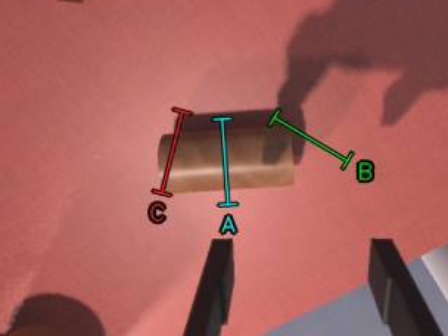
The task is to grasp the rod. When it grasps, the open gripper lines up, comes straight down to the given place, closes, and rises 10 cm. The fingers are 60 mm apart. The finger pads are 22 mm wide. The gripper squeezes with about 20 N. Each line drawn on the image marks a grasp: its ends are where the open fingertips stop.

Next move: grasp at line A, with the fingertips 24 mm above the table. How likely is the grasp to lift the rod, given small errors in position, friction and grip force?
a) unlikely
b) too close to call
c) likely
c
